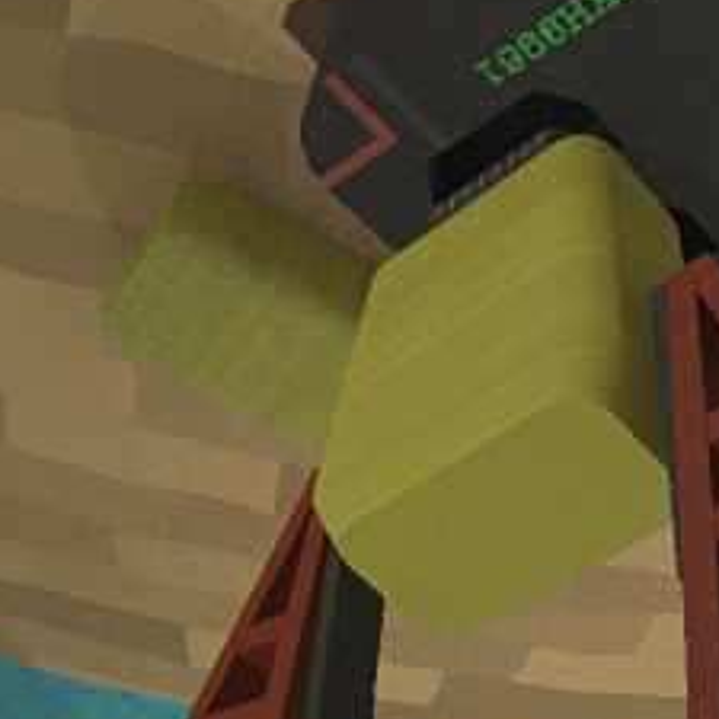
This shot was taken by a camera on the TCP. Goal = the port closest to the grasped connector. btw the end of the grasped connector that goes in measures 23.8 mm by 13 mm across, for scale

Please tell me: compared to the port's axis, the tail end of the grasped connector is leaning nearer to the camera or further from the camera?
nearer

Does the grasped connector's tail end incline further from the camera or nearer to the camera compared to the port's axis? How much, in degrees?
12 degrees nearer

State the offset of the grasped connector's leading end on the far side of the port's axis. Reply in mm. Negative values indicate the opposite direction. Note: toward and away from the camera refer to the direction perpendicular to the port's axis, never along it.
-1

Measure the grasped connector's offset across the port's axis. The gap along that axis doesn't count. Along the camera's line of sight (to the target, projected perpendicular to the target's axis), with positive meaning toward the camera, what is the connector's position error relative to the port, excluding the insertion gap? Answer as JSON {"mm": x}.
{"mm": 1}

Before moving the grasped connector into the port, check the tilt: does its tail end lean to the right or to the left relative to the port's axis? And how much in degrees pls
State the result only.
1 degree left

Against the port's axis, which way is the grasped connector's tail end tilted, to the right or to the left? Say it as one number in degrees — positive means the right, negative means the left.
-1

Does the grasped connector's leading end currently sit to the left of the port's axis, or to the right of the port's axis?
right

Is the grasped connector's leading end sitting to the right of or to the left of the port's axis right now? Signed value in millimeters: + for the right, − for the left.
+2

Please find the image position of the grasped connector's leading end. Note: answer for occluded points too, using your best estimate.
x=526, y=209

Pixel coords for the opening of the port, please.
x=514, y=162

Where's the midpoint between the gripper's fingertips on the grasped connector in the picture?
x=515, y=392

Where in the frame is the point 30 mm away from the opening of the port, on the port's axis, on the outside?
x=507, y=333

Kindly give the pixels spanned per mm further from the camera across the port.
6.8

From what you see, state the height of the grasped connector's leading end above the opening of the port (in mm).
11

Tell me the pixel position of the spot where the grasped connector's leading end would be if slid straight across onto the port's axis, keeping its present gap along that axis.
x=511, y=219

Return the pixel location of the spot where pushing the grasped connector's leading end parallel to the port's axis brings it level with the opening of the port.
x=527, y=153
